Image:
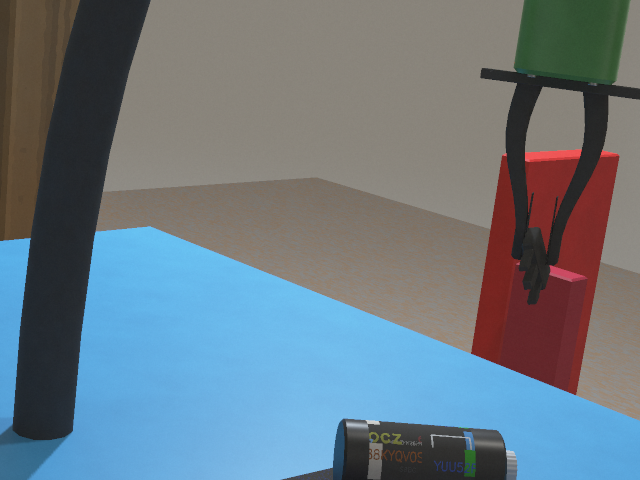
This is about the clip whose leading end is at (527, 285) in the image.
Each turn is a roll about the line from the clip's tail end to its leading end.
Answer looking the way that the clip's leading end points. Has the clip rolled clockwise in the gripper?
yes

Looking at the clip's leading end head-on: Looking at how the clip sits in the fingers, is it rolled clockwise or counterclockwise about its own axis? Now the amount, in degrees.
19° counterclockwise

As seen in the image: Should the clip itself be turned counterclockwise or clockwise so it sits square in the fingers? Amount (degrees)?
19° clockwise
